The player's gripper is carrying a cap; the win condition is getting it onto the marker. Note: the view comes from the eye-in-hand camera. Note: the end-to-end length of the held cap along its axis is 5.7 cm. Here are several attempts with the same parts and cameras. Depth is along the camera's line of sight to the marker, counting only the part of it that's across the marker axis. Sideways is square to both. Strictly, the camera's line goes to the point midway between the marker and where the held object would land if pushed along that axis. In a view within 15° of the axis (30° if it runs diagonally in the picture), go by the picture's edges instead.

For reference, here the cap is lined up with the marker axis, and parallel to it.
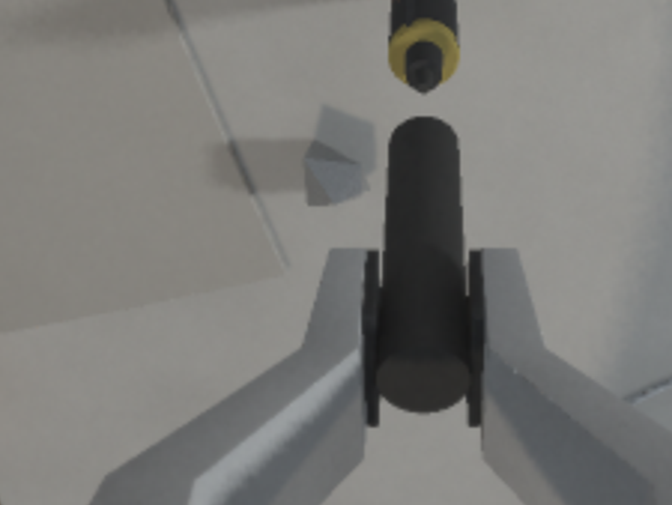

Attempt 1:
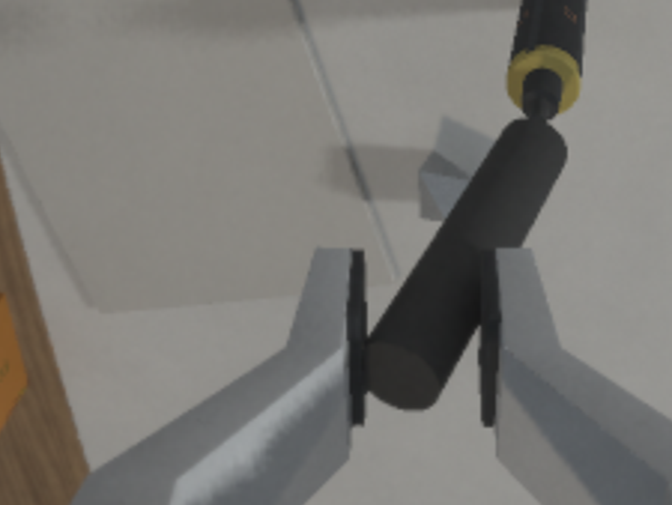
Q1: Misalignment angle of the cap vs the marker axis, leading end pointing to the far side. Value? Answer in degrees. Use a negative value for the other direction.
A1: -2
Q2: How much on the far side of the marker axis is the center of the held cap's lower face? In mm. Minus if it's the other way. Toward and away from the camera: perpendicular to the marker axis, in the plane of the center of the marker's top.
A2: -2

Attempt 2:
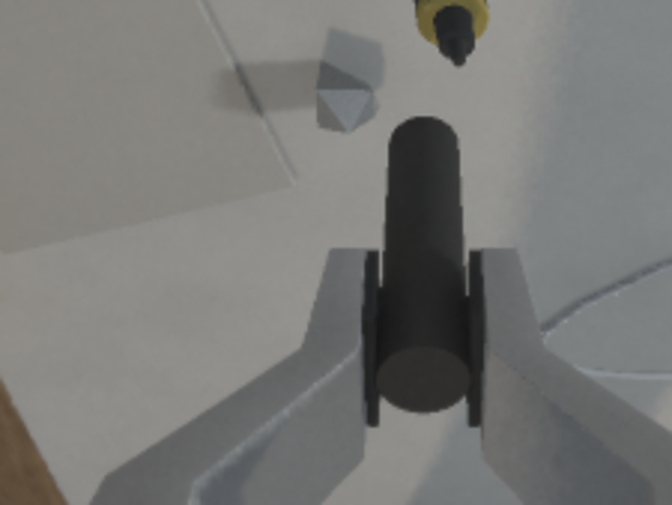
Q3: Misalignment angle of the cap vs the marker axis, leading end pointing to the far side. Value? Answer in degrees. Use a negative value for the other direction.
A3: 12
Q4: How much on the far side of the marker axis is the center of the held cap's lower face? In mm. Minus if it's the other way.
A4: 1

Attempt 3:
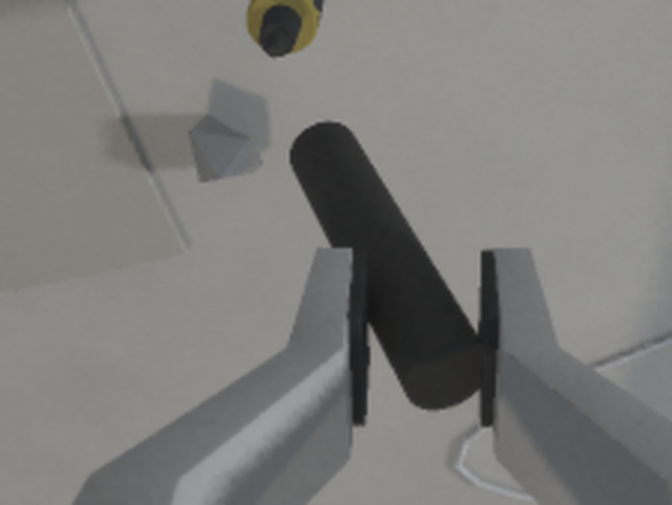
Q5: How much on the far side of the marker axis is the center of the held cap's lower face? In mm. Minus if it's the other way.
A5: 6

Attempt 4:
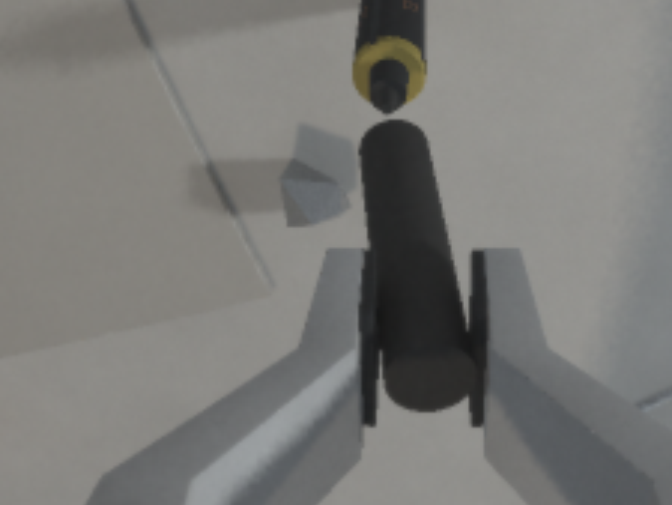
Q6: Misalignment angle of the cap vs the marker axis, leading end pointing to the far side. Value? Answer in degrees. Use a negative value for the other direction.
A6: 1
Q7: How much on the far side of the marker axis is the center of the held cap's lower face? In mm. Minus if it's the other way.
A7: 1

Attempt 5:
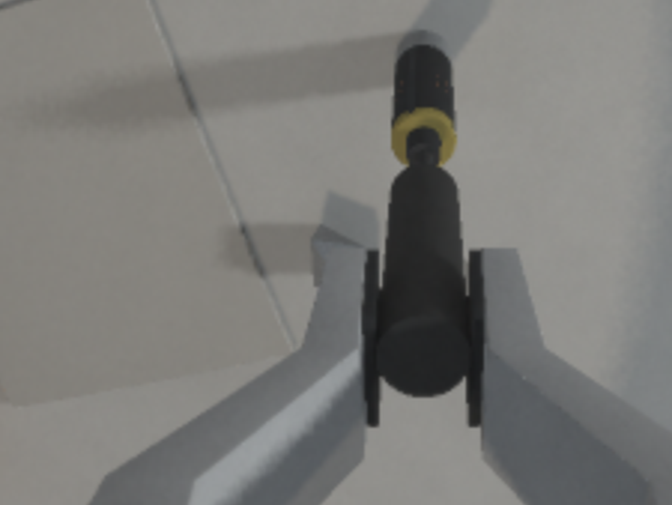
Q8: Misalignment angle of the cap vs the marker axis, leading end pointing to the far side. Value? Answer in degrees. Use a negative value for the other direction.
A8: 7
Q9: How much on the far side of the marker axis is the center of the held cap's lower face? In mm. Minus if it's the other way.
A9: -11

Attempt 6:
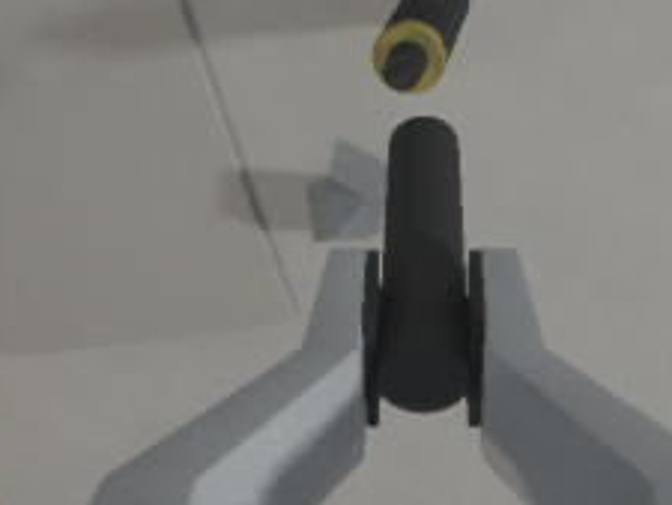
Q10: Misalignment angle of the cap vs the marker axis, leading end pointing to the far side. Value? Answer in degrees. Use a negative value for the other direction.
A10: -5
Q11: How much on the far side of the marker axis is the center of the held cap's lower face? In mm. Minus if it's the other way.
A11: 4
